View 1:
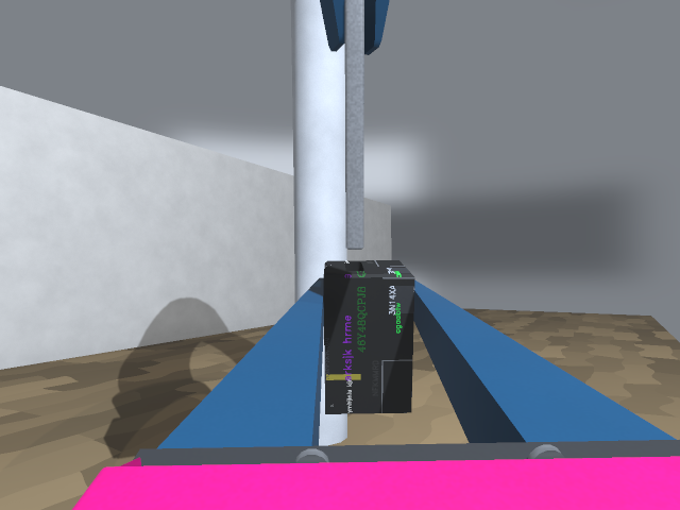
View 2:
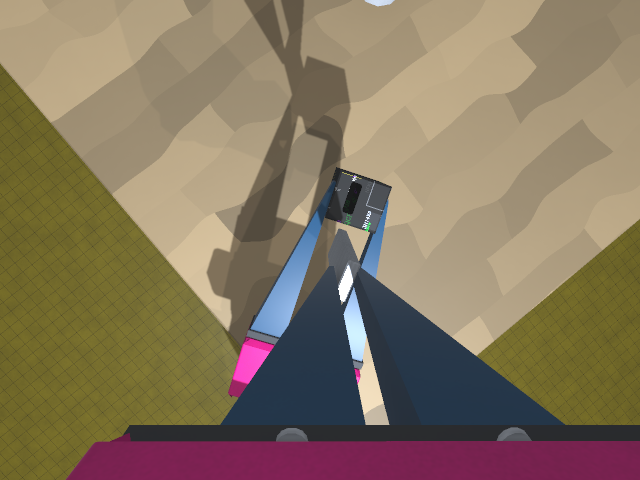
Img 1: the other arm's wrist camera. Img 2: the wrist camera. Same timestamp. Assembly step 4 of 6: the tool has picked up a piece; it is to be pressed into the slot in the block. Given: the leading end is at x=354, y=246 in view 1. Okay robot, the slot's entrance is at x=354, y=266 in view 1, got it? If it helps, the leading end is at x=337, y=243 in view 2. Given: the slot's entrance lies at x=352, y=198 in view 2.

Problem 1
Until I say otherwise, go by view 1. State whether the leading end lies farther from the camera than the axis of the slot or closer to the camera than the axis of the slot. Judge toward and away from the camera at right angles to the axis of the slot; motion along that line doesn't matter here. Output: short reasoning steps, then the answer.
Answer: Leading end at x=354, y=246, slot at x=354, y=266
Gap along the axis ≈ 12.5 mm
Pushed straight in, it lands at x=354, y=281
Its miss has a component of 14.7 px closer to the camera
Scale that way ≈ 0.52 px/mm
Offset = 14.7 / 0.52 = 28.3 mm
So: Closer
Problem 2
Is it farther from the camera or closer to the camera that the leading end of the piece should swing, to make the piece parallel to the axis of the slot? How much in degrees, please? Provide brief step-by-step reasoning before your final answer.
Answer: If it were straight, the piece would be seen about 82° from end-on
It's seen about 82° from end-on
Its back end leans 82 - 82 = 0°
So: 0 deg
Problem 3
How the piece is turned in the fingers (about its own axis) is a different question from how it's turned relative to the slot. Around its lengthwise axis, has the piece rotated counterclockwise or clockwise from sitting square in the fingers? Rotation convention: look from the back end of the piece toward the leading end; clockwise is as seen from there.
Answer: Clockwise
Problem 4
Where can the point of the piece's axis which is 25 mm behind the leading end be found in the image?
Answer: x=354, y=172
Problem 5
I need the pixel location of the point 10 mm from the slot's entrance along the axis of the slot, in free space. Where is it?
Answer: x=354, y=242
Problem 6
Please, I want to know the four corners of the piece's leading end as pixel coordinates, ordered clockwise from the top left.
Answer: x=348, y=242, x=361, y=242, x=361, y=249, x=347, y=249
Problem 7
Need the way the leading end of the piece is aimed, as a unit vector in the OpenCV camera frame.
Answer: [0.01, 0.99, 0.17]
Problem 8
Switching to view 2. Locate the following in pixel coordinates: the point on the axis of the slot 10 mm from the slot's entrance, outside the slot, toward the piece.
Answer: x=353, y=200
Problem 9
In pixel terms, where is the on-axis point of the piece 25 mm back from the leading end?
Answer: x=339, y=253
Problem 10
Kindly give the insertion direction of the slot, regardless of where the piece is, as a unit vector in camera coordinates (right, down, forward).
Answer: [-0.01, -0.23, 0.97]
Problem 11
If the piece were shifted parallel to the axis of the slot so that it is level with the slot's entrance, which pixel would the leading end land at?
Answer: x=336, y=239
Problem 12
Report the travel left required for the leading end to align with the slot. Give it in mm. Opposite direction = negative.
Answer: -10.0
